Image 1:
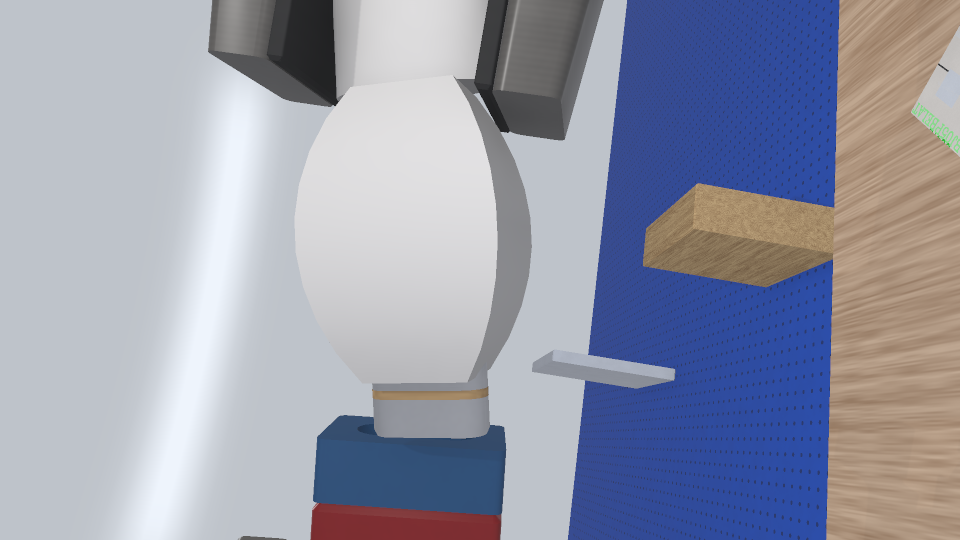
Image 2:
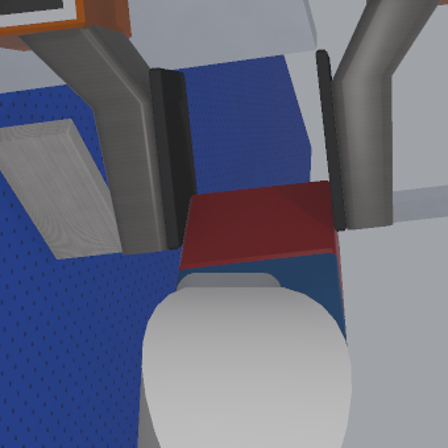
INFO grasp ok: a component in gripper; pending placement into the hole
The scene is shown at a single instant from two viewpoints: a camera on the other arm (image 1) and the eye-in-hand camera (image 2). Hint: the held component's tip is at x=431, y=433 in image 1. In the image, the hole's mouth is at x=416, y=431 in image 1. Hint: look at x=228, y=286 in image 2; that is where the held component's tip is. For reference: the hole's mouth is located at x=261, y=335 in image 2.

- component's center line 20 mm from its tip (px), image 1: x=422, y=232
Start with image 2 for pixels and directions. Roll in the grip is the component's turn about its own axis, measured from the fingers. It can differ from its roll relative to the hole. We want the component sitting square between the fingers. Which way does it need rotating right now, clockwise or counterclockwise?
It needs rotating counterclockwise, by 6°.
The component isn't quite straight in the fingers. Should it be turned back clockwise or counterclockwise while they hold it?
It should be turned back counterclockwise, 6 degrees.
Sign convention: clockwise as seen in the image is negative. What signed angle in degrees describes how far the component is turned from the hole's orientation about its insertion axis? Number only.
-13
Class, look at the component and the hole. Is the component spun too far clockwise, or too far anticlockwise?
clockwise
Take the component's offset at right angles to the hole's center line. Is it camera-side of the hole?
Yes.
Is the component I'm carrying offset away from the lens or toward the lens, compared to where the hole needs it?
It's offset toward the lens.
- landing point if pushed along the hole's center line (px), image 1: x=430, y=455
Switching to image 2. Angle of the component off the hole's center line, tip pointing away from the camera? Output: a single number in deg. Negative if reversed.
1
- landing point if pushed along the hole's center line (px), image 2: x=230, y=274
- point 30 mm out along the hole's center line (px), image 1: x=434, y=168
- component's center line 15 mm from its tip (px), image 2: x=236, y=382
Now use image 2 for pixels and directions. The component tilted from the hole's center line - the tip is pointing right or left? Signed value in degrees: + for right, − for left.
-6
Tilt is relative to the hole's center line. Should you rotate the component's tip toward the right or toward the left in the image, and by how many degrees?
Toward the right, 6°
